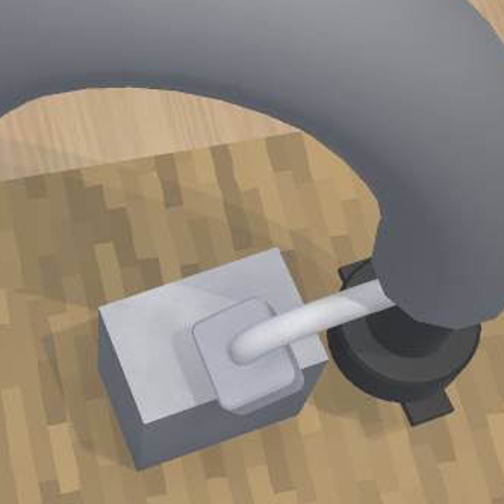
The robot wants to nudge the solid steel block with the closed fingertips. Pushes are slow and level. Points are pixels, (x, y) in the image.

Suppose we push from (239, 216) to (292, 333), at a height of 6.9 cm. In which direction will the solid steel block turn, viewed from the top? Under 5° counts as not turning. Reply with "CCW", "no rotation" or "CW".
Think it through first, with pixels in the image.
In the image, it goes mostly down.
The center of mass is at (204, 364). Projected to the push's height, it's at (207, 351).
The push's line passes right of the center of mass.
Pushing down, right of the center of mass, turns it clockwise.
Answer: CW
